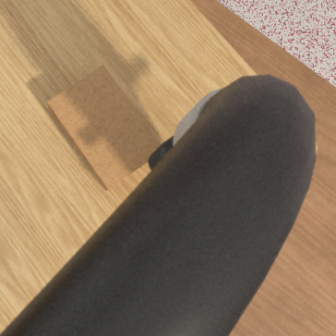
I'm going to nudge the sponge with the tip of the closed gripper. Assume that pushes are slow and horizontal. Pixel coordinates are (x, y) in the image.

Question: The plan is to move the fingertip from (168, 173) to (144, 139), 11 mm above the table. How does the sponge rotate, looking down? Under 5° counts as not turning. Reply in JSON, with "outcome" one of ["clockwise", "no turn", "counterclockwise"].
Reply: {"outcome": "counterclockwise"}
